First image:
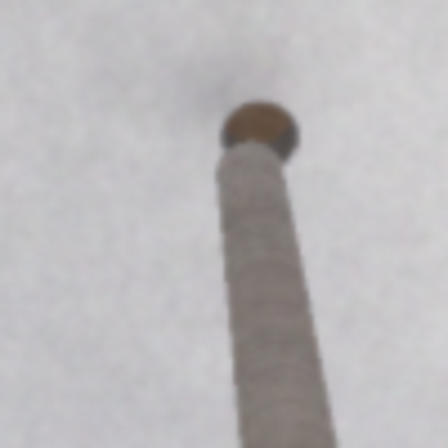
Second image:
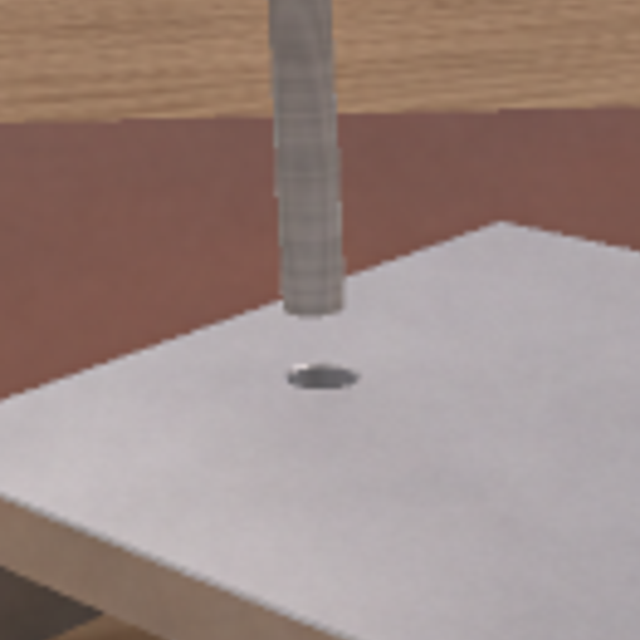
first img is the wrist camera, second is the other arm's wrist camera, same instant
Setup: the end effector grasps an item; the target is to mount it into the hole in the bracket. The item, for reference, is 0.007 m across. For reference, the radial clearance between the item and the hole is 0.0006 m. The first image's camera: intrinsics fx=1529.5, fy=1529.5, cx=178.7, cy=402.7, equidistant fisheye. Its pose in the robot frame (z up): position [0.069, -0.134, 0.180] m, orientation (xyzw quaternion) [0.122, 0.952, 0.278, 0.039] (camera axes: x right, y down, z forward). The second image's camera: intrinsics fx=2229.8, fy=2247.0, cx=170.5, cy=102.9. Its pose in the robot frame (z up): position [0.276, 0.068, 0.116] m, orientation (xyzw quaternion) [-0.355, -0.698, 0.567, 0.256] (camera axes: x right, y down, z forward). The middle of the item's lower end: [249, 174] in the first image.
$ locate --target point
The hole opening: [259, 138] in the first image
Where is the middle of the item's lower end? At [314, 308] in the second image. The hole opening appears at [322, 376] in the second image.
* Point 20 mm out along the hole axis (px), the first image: [268, 218]
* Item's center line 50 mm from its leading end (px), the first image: [285, 424]
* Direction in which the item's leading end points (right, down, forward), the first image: [-0.01, -0.50, 0.87]
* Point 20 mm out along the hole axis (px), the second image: [317, 206]
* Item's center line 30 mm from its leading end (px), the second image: [301, 43]
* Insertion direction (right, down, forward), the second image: [0.05, 0.97, 0.23]
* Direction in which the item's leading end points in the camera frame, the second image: [0.06, 0.98, 0.18]
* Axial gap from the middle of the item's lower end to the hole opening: 8.5 mm
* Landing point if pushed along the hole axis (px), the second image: [316, 380]
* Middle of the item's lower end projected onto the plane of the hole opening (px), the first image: [246, 141]
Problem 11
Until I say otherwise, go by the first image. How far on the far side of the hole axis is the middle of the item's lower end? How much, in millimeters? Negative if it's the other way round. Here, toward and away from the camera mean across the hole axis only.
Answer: 0.3
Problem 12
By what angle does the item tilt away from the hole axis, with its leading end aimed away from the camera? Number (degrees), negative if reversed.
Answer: 2
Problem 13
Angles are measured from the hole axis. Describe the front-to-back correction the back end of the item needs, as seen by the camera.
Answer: Leaning away from the camera
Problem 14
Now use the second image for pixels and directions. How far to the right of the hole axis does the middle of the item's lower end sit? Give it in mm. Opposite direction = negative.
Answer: -0.8
